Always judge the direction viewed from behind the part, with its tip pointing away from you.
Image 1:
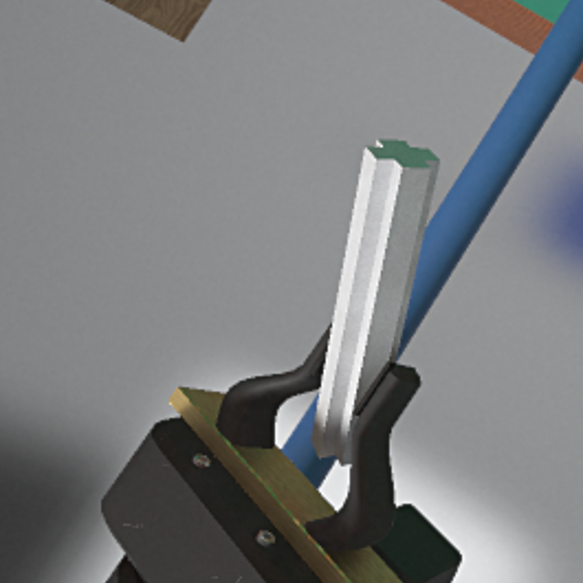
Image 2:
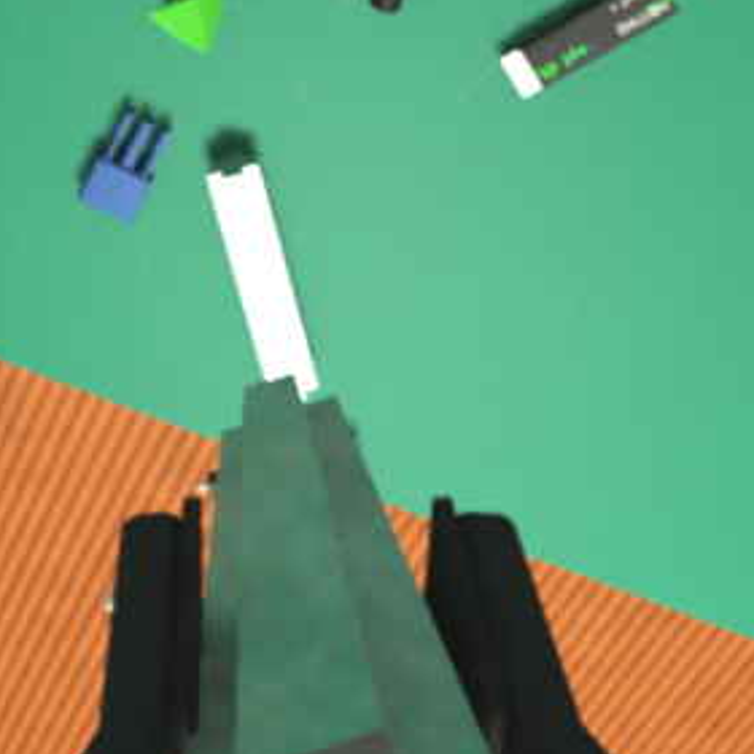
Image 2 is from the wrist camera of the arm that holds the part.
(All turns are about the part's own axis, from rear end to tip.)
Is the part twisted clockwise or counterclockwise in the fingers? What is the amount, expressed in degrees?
counterclockwise, 17°
